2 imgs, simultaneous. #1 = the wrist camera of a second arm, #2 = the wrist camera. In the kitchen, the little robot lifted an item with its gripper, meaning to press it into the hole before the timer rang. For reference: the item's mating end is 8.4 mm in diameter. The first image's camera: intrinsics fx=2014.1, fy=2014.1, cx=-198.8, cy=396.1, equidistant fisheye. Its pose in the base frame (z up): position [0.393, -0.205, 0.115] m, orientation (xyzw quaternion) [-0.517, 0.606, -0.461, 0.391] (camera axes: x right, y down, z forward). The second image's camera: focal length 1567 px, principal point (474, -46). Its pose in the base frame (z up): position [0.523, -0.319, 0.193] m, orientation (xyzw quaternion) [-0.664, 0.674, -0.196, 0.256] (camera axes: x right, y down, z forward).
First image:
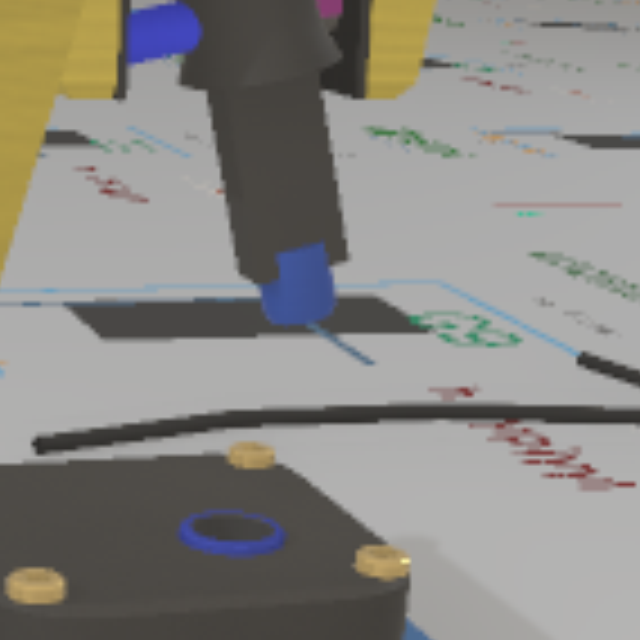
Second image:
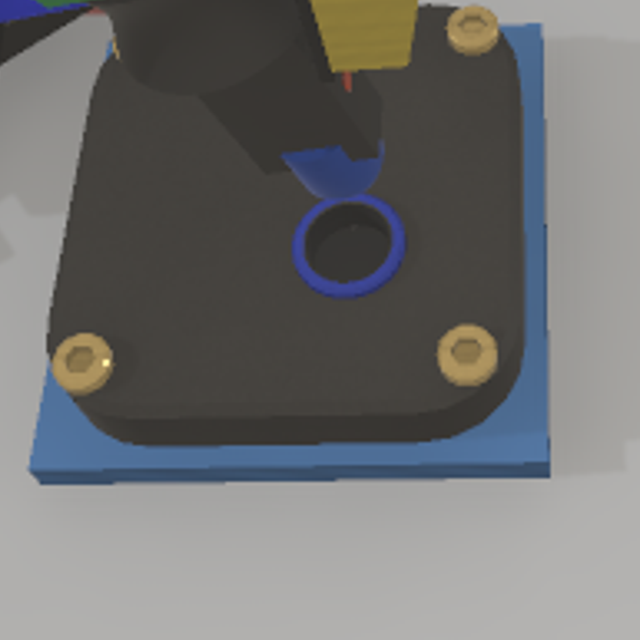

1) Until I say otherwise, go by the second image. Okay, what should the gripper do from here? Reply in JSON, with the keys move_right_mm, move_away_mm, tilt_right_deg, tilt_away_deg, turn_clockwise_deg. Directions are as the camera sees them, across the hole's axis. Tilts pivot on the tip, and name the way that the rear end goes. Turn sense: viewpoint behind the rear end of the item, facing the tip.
{"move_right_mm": -2.2, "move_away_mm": 6.9, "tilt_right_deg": 12, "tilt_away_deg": -5, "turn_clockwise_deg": 0}

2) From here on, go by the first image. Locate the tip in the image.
(301, 314)

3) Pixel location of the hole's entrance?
(232, 527)

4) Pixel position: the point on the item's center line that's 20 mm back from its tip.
(272, 142)

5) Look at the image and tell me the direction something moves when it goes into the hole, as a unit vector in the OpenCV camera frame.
[0.00, 0.96, 0.27]

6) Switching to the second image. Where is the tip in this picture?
(346, 165)

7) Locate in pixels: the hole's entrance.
(347, 241)

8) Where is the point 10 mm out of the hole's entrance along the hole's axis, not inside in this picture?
(333, 198)

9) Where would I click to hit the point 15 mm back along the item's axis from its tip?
(283, 83)

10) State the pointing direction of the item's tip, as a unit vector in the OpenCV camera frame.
[0.31, 0.58, 0.75]

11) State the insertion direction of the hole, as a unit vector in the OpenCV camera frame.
[0.08, 0.60, 0.79]

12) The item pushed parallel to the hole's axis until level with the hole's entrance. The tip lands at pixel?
(384, 288)

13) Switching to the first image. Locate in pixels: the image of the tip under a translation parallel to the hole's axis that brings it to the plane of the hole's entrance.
(284, 541)
